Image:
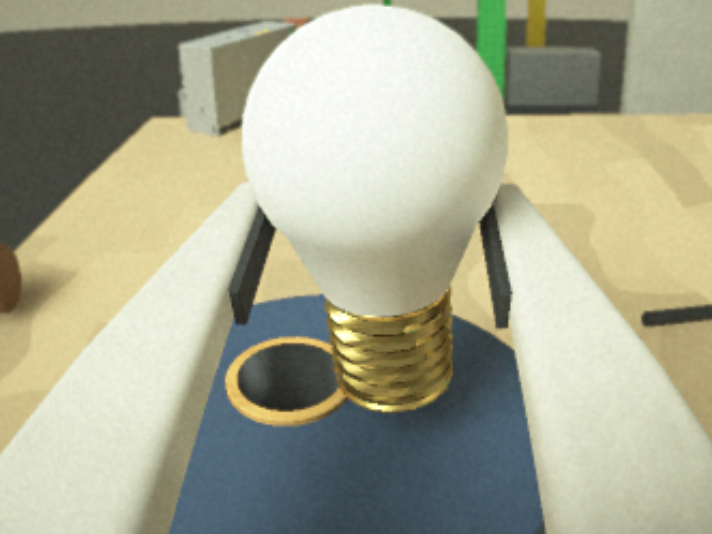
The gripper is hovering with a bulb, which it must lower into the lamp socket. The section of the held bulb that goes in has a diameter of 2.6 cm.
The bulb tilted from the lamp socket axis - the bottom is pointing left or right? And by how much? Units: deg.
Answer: right, 3°

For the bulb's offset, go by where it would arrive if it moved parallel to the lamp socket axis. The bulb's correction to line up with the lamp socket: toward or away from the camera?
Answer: Away

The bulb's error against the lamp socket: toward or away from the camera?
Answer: Toward

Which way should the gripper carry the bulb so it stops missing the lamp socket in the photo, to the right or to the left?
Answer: It should carry it to the left.

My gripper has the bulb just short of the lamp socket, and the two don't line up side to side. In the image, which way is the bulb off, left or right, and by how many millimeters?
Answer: Right, 24 mm
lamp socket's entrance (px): (289, 375)
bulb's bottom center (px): (394, 375)
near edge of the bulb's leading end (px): (401, 412)
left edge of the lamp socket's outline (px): (236, 376)
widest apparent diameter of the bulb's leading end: 107 px
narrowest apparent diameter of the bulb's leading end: 69 px
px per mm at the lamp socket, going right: 4.0
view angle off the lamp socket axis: 49°
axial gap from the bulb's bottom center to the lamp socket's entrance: 12 mm
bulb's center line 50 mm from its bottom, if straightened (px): (391, 167)
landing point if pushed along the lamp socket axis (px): (395, 414)
